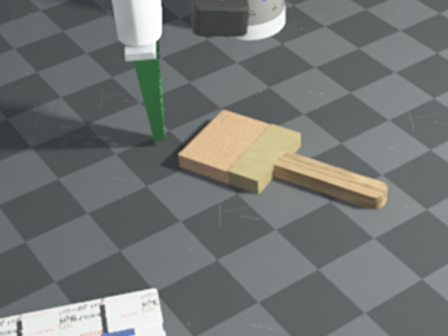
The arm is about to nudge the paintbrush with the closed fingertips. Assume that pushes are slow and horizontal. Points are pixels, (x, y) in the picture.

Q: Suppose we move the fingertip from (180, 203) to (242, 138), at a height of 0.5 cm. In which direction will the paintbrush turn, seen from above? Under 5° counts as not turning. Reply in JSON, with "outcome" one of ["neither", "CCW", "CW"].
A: {"outcome": "CW"}
